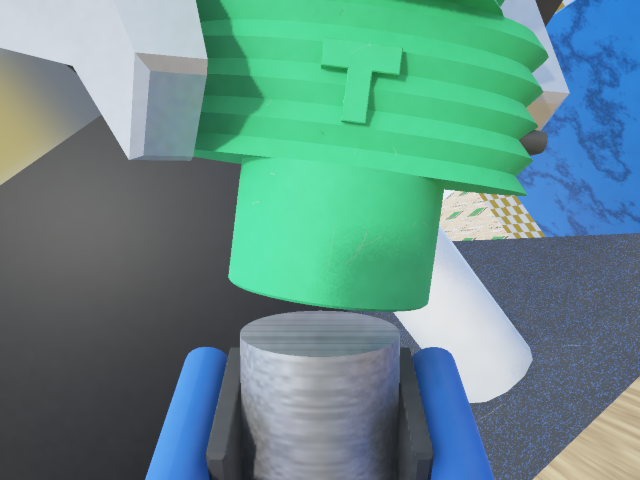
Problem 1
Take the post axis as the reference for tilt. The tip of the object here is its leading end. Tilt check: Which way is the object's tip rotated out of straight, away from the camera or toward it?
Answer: The tip is rotated 3.2° toward the camera.
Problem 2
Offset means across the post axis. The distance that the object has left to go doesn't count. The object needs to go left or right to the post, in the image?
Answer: Left
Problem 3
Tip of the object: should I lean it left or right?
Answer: Right.
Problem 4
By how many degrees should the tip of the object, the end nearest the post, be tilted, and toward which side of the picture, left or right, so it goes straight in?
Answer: 7.1° to the right
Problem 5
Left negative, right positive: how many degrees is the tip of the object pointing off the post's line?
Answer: -7.1°
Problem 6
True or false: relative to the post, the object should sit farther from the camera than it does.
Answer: True
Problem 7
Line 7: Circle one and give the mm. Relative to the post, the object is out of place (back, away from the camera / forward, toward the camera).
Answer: Forward, toward the camera, 1.5 mm
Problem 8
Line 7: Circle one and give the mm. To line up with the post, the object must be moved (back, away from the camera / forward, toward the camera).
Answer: Back, away from the camera, 1.5 mm
